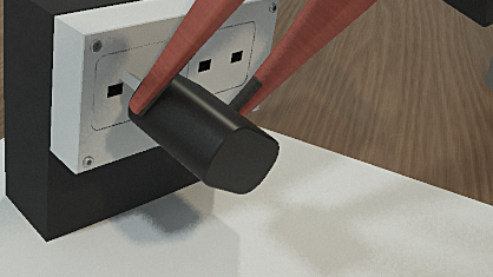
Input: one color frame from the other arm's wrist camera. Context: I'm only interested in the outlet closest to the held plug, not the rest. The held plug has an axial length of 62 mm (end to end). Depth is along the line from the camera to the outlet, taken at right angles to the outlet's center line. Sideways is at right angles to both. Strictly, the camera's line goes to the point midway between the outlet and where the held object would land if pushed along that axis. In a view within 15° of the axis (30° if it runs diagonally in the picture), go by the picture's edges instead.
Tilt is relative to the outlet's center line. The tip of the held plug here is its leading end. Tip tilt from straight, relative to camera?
3° toward the camera.

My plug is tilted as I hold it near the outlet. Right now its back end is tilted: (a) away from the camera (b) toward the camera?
a
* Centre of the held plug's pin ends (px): [142, 83]

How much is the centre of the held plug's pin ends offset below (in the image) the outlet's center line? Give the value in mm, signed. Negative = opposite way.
-2

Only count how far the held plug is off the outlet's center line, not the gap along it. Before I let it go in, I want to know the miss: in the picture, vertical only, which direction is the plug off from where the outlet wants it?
Up

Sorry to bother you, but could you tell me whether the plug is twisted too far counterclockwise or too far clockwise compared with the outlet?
Clockwise

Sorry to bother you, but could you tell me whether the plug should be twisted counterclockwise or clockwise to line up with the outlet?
Counterclockwise

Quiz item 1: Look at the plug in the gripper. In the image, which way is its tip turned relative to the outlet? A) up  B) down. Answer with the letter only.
A

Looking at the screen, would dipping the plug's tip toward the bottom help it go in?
Yes

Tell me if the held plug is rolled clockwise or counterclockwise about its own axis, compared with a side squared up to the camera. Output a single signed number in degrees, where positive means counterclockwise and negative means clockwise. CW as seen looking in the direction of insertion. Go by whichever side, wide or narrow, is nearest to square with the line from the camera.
8
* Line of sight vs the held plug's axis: 51 deg
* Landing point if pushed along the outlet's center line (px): [138, 80]
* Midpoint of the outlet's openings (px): [136, 84]
